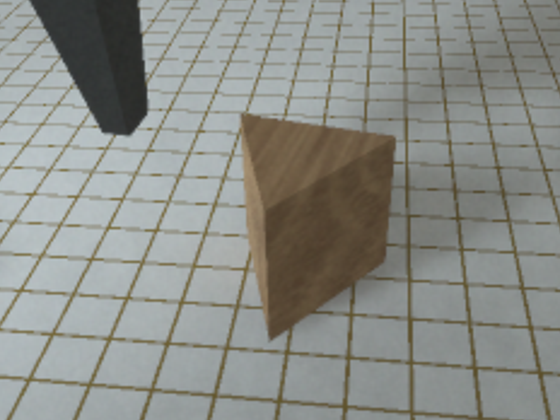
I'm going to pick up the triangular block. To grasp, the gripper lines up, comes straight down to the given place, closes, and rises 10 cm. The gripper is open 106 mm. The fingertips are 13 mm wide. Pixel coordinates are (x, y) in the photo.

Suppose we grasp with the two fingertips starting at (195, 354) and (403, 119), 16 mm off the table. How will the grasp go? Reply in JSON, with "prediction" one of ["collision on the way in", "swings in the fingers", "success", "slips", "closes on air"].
{"prediction": "success"}
